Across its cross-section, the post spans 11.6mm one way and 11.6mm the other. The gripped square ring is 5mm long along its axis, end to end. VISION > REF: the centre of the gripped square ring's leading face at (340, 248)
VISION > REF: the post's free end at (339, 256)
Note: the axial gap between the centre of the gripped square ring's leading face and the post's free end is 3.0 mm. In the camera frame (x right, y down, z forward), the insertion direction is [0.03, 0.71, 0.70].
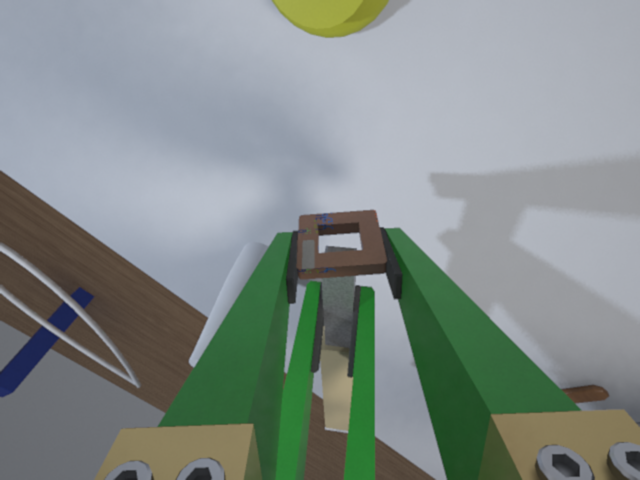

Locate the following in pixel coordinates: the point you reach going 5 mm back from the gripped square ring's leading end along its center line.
(339, 237)
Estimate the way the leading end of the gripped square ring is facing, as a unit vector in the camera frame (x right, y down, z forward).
[0.08, 0.77, 0.63]
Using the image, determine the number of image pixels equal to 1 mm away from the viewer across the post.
2.1
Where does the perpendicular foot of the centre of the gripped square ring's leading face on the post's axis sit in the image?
(339, 250)
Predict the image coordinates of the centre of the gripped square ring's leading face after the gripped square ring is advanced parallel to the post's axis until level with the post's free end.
(340, 253)
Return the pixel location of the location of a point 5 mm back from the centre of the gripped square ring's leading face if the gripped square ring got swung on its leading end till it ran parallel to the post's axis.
(340, 238)
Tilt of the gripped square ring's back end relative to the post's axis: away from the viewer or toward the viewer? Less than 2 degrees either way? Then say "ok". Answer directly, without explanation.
away
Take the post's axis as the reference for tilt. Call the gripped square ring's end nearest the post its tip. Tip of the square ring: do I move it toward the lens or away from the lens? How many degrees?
Away from the lens, 5.1°
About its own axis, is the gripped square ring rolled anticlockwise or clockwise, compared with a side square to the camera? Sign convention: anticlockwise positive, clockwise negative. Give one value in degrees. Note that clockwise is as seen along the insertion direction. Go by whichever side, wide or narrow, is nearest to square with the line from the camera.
0.6
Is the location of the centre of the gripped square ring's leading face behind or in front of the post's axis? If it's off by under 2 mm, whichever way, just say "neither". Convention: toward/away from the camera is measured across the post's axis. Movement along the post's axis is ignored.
neither
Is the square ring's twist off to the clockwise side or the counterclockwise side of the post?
counterclockwise
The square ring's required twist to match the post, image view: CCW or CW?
CW
